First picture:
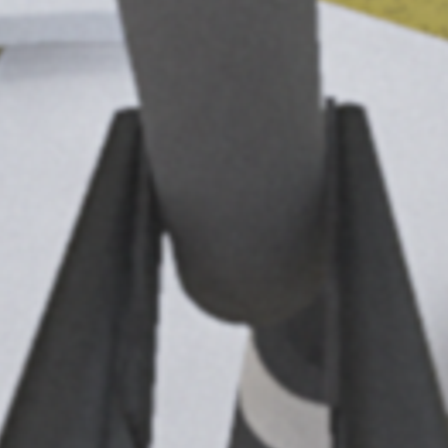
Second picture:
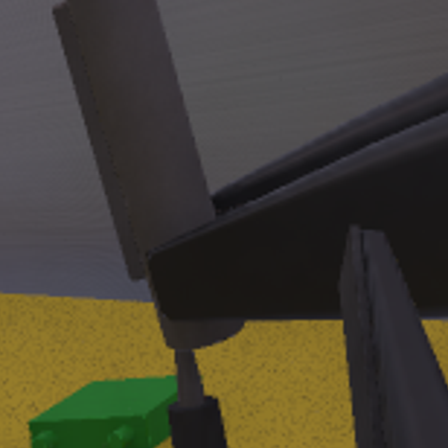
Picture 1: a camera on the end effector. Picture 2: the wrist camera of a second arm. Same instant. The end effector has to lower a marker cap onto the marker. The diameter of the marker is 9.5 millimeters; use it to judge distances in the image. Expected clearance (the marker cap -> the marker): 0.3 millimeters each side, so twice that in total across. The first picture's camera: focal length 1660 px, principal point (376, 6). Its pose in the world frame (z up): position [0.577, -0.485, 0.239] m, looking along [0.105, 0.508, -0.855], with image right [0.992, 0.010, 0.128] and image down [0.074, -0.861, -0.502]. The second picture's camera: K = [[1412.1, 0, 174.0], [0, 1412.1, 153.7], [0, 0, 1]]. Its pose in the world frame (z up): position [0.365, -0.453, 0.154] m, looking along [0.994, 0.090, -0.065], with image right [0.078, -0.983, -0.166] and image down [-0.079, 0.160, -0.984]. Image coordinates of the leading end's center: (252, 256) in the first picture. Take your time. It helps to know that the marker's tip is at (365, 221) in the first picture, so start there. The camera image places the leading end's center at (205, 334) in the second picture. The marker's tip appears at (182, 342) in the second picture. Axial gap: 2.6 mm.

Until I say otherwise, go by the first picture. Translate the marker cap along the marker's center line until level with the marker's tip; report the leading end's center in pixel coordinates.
(250, 268)
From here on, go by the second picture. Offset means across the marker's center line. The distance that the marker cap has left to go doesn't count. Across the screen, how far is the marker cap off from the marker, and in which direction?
3.9 mm to the right
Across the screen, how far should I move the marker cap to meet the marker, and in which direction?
3.9 mm to the left
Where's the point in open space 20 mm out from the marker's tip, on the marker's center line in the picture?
(162, 222)
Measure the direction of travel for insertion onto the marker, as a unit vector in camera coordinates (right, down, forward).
[0.17, 0.98, 0.06]
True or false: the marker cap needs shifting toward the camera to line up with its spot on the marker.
False
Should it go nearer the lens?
No
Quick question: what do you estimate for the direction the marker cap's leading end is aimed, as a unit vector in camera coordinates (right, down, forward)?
[0.26, 0.95, 0.18]
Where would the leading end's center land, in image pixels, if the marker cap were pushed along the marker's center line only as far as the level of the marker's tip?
(208, 350)
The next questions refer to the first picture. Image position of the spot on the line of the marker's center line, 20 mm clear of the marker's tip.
(398, 116)
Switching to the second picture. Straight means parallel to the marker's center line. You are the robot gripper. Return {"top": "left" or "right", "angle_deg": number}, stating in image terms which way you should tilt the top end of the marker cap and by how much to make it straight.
{"top": "right", "angle_deg": 6}
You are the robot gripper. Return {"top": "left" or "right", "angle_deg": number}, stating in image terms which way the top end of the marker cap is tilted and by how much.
{"top": "left", "angle_deg": 6}
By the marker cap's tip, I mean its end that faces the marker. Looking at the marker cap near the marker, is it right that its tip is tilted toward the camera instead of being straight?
No
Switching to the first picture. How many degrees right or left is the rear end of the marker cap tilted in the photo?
8° left.
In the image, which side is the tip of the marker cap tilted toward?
Right
